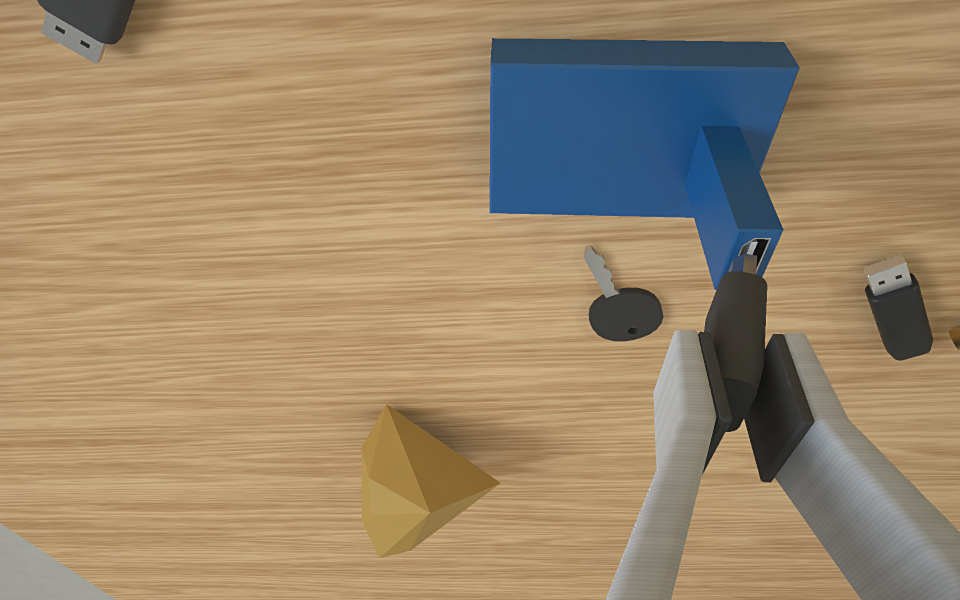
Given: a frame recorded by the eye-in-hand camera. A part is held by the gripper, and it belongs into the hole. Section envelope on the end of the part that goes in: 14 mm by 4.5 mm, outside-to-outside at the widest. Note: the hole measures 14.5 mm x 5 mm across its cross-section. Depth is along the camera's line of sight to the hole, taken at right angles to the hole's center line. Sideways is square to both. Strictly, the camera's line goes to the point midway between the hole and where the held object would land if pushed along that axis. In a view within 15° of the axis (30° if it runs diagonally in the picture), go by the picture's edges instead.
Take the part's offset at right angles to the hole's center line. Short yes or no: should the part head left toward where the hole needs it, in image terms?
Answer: No
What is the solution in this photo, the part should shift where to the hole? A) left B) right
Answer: B
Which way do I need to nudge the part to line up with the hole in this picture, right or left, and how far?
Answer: Right, 3.0 mm
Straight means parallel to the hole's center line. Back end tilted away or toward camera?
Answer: toward
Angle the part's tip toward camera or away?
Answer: toward
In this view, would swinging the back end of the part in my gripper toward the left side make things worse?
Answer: Yes
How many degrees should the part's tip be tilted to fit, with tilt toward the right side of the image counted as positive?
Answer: -13.9°
